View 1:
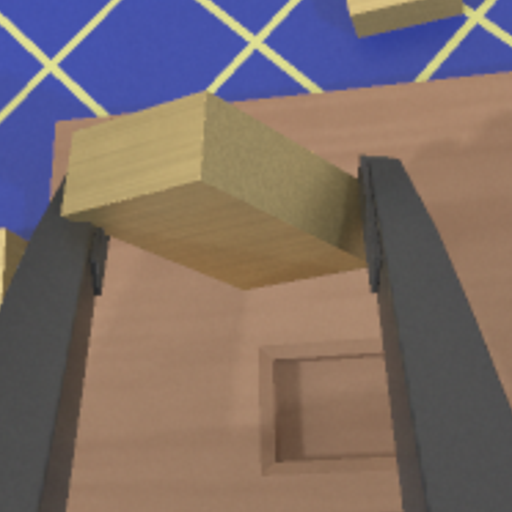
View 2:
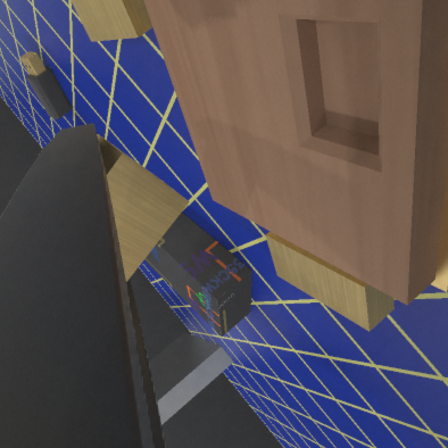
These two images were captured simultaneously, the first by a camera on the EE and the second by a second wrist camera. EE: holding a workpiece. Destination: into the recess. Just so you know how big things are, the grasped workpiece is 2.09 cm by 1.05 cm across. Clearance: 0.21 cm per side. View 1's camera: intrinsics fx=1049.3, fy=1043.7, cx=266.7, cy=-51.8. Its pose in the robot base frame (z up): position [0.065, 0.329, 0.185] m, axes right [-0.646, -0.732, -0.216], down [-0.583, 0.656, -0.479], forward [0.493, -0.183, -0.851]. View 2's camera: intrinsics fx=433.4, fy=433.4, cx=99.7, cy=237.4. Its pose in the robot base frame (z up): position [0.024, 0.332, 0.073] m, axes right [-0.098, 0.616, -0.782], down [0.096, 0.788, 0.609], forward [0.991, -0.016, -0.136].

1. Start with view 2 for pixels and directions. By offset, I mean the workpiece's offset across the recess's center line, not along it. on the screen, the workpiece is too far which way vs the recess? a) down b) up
b
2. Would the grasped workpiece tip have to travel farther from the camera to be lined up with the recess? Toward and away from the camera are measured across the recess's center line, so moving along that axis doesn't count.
No
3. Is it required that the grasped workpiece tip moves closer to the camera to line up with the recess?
Yes
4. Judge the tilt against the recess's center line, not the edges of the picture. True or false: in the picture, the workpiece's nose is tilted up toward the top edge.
True
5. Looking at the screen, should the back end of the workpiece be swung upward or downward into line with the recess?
upward
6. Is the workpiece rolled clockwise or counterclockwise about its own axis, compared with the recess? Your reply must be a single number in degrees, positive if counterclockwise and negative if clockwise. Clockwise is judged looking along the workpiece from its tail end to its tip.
-1.4
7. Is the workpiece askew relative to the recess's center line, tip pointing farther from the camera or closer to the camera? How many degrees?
Closer, 20.0°
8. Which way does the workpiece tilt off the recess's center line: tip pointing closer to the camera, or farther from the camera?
Closer
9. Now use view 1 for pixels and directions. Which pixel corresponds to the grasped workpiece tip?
(307, 239)
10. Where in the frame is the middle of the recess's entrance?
(352, 403)
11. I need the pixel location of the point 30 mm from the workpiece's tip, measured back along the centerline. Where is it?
(158, 167)
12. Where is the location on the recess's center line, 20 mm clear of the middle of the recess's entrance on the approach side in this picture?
(330, 388)
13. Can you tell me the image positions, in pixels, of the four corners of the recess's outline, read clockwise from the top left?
(269, 357), (430, 347), (441, 453), (272, 461)
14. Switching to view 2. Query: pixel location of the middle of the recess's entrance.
(331, 95)
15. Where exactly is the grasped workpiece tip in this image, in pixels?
(145, 168)
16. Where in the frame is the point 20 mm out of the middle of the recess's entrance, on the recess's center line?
(249, 160)
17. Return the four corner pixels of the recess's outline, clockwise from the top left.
(288, 24), (368, 29), (372, 161), (305, 141)
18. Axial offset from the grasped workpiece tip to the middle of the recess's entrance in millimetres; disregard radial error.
31 mm
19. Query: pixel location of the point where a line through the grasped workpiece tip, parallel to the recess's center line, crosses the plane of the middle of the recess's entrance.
(258, 82)
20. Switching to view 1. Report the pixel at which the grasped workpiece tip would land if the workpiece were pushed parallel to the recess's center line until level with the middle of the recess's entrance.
(343, 286)
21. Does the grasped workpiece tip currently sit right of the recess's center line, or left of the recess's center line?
Left
